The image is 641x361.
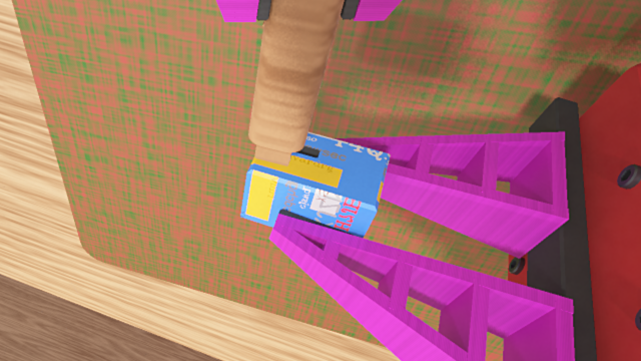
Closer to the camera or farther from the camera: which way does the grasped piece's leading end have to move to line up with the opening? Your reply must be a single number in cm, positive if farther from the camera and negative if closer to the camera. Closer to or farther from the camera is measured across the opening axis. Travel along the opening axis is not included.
1.26

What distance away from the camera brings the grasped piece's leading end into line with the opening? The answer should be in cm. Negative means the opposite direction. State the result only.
1.26

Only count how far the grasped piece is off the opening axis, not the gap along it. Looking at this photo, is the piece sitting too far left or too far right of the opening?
It's sitting too far left.

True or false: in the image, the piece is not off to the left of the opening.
False

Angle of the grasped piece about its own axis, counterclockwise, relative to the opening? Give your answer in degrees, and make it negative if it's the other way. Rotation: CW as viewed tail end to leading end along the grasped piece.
2.9

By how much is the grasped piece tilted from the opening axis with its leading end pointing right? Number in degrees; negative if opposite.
0.0

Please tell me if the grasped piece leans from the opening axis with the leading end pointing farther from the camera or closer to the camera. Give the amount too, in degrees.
1.1° closer

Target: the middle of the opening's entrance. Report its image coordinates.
(302, 149)

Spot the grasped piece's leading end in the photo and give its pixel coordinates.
(272, 159)

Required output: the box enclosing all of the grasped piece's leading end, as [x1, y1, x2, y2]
[254, 152, 290, 166]

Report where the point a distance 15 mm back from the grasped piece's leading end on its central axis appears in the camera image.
(285, 95)

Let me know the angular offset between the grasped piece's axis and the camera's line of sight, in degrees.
46.1

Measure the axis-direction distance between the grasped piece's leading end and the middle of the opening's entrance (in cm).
0.79

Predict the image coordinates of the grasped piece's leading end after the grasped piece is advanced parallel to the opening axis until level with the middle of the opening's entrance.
(266, 186)
